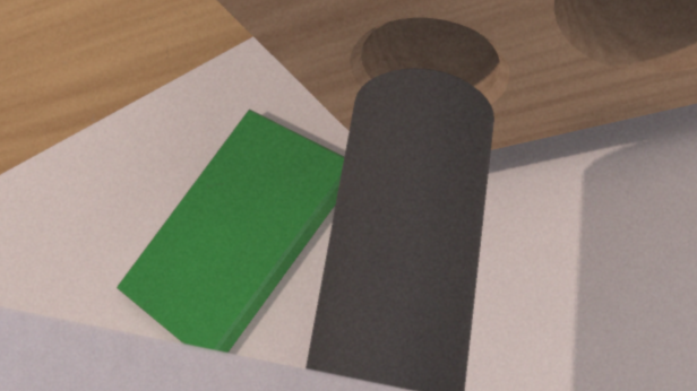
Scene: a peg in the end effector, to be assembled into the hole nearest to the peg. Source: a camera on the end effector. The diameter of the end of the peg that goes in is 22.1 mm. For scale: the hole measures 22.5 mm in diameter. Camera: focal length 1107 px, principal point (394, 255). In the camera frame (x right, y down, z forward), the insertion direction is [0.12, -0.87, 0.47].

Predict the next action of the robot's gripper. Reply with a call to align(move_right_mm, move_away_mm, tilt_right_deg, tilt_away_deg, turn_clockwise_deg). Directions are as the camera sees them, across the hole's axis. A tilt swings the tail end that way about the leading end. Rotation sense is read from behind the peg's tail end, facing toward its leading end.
align(-0.1, 0.0, 1, 0, 0)
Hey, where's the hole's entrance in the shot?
(429, 70)
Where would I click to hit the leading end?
(424, 108)
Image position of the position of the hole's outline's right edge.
(498, 80)
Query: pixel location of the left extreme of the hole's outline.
(359, 61)
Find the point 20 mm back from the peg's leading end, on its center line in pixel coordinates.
(408, 217)
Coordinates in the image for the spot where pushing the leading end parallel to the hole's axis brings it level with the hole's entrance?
(429, 70)
